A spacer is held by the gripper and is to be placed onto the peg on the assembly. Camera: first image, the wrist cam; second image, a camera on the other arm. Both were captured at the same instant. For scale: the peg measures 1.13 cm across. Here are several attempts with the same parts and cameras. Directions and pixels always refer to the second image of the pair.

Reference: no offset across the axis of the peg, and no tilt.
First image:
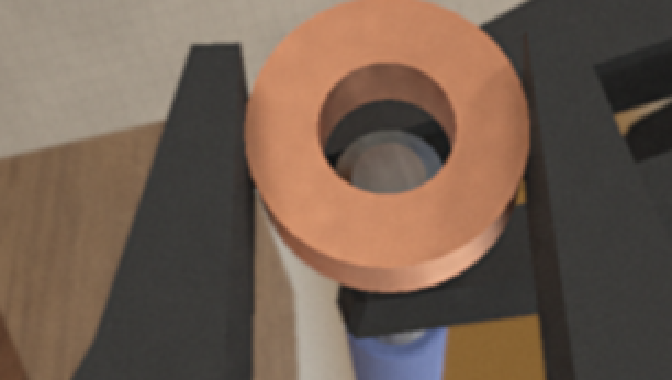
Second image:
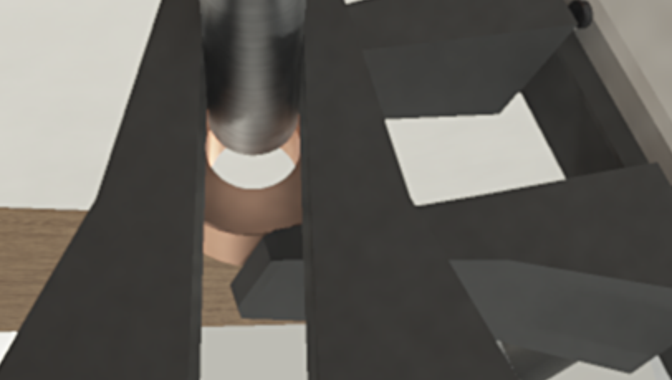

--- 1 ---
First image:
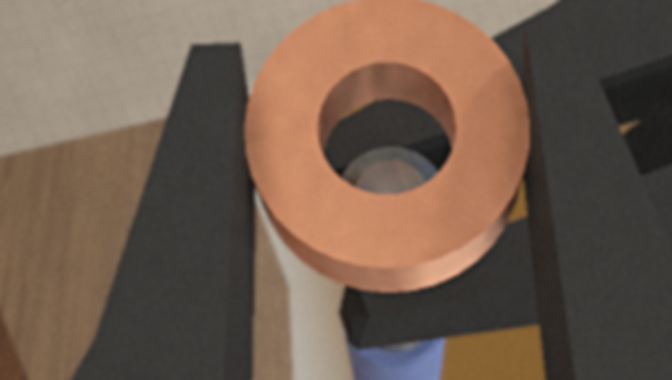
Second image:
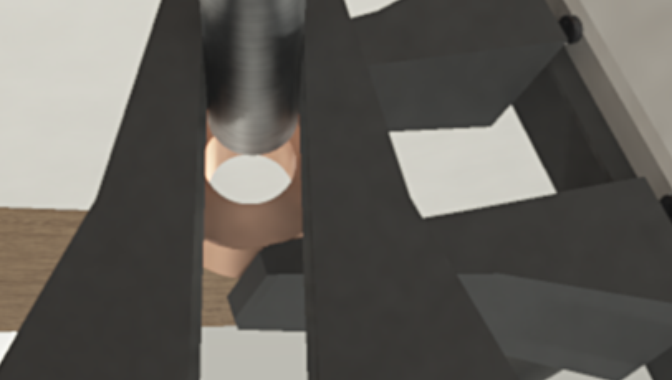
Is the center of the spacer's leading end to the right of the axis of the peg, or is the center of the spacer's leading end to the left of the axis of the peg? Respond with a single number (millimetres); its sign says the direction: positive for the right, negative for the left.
-0.4
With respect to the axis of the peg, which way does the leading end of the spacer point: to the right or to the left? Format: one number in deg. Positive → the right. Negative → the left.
0
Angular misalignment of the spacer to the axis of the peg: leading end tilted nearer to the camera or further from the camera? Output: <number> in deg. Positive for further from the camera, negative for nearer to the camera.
0
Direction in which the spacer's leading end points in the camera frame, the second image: [0.00, -0.57, -0.82]

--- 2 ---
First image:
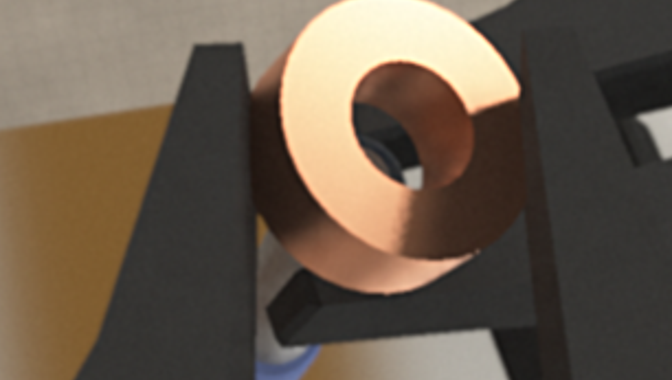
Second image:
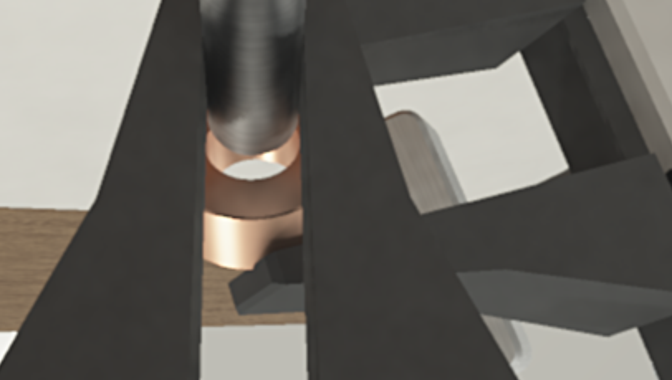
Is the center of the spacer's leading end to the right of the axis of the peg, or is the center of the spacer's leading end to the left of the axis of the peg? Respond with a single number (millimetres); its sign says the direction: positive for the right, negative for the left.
-0.1
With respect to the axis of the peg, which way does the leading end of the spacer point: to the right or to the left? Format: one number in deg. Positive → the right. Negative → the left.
-2
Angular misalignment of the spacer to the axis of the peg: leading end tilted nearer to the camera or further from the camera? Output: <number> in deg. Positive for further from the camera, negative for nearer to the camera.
15
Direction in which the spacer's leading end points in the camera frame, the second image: [-0.05, -0.76, -0.64]
